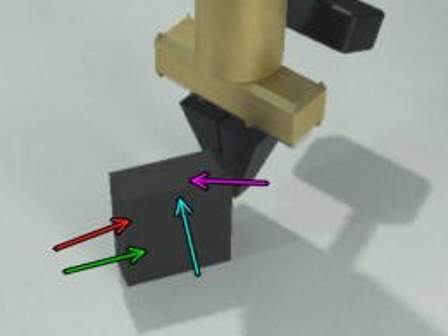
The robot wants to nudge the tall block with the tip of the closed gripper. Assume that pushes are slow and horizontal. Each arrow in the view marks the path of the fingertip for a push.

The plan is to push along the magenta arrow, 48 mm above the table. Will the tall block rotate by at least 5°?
Yes
